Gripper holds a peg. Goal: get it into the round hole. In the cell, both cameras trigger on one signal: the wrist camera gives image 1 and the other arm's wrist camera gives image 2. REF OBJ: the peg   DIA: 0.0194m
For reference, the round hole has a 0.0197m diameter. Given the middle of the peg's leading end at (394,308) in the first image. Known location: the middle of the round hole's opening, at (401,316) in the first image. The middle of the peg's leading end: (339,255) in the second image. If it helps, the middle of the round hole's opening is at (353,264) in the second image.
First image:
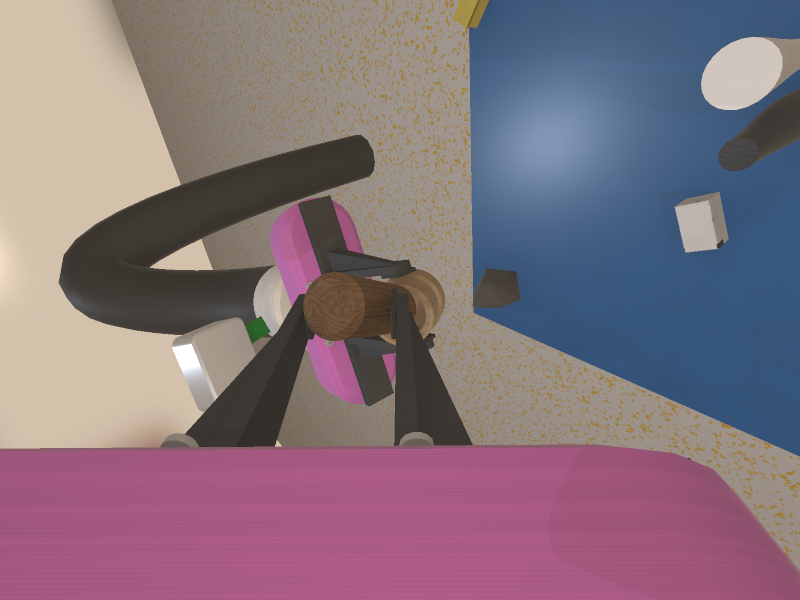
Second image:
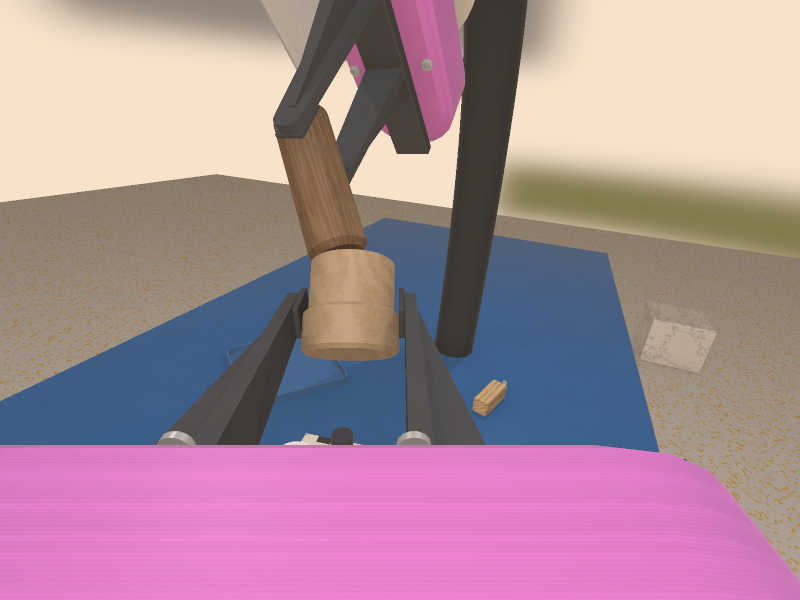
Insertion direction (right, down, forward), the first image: [0.21, -0.25, 0.95]
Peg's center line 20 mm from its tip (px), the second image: (324,201)
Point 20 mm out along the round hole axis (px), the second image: (355,209)
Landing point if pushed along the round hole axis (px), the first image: (396,306)
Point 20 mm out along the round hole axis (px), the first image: (390,331)
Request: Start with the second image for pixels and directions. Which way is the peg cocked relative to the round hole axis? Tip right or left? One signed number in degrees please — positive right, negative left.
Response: 17
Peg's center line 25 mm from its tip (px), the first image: (370,307)
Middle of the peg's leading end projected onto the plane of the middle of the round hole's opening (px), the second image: (339,263)
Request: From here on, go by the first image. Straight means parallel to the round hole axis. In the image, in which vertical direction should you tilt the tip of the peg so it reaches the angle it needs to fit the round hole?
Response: Up
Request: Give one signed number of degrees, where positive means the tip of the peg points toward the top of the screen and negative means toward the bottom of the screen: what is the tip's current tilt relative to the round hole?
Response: -16
